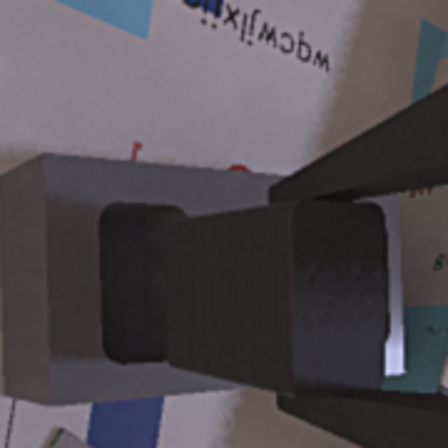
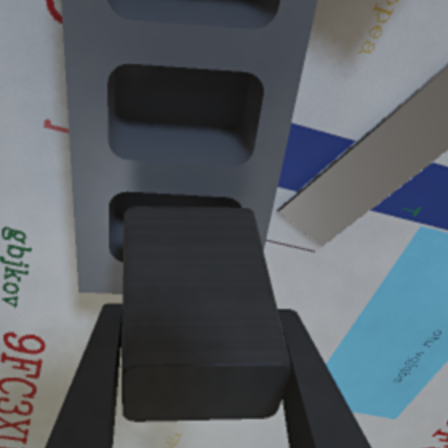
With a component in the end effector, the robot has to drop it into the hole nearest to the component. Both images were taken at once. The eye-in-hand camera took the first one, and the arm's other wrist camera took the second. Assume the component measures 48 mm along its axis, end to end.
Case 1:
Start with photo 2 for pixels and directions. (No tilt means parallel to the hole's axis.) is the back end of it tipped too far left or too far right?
right

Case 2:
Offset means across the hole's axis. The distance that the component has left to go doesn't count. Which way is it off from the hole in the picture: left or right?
Right

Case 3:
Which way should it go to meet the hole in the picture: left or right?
Left

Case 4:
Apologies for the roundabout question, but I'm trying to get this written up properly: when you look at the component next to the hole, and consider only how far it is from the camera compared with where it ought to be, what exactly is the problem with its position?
It's too close to the camera

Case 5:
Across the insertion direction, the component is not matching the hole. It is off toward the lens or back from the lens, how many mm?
Toward the lens, 7.4 mm.

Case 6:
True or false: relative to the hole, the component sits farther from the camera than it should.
False

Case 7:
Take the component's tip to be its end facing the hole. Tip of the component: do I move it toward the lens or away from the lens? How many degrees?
Away from the lens, 6°

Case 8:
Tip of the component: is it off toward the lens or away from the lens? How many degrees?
Toward the lens, 6°
